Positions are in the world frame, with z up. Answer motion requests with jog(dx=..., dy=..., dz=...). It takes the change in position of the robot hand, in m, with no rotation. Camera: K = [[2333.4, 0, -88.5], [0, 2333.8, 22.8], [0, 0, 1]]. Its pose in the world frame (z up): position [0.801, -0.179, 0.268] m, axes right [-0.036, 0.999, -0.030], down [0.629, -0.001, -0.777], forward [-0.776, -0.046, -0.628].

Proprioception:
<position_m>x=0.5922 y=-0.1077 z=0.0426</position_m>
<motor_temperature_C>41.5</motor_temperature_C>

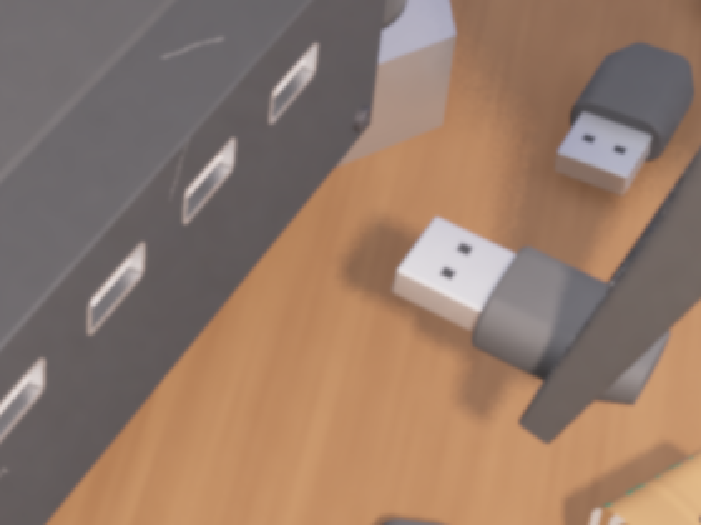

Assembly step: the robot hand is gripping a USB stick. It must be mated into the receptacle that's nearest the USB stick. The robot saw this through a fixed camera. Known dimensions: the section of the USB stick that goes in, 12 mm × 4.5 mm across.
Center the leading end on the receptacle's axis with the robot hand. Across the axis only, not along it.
jog(dx=0.0011, dy=-0.0007, dz=-0.0010)
